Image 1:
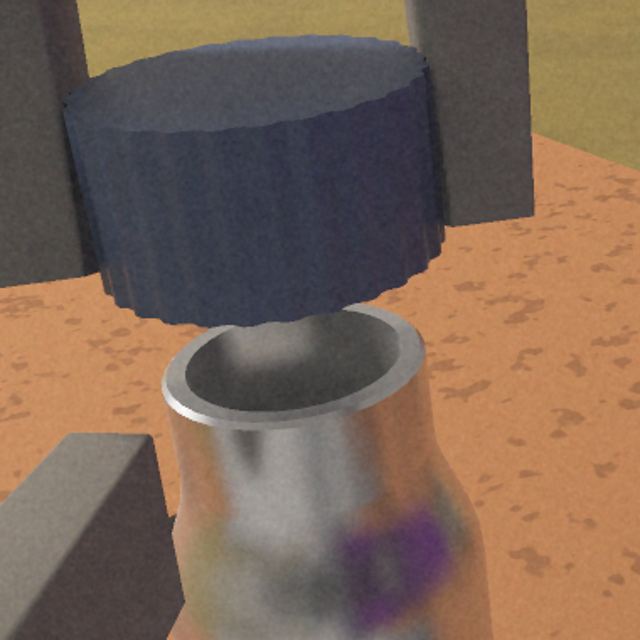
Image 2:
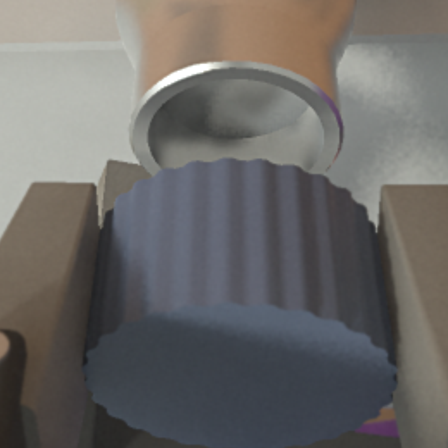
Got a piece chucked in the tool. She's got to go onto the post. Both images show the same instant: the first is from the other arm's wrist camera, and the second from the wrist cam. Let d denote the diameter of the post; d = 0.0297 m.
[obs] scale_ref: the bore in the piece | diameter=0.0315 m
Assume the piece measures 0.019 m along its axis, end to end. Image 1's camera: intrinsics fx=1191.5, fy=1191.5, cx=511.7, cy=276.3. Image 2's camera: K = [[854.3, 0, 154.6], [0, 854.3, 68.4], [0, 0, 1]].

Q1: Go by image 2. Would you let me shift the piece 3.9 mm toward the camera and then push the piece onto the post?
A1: Yes. It's already straight, so go ahead.
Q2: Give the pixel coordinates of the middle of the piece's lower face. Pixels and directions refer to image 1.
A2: [277, 251]
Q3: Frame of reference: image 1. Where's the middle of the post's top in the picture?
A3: [294, 356]
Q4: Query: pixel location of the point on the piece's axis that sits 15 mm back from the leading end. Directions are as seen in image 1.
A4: [255, 113]
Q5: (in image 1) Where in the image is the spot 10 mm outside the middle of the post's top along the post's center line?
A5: [281, 276]
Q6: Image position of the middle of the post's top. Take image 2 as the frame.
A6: [235, 141]
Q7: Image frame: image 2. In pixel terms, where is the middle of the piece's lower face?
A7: [236, 246]
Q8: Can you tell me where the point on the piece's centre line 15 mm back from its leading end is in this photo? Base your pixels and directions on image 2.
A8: [237, 354]
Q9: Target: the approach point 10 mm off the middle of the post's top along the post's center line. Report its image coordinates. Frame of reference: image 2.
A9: [235, 199]
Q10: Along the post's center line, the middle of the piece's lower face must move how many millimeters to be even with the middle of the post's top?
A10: 14.6 mm
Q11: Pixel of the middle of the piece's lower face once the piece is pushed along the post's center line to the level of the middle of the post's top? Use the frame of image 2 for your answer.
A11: [235, 159]
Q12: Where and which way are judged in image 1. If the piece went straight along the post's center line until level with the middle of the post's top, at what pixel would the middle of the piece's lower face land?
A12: [296, 372]
